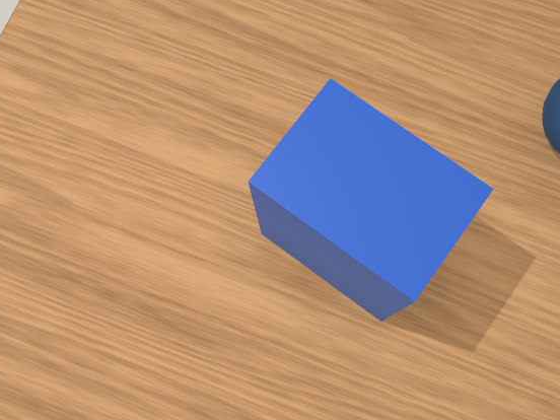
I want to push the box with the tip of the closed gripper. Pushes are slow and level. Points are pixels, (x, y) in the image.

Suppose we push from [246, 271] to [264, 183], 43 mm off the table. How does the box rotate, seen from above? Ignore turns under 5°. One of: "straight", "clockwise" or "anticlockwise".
clockwise
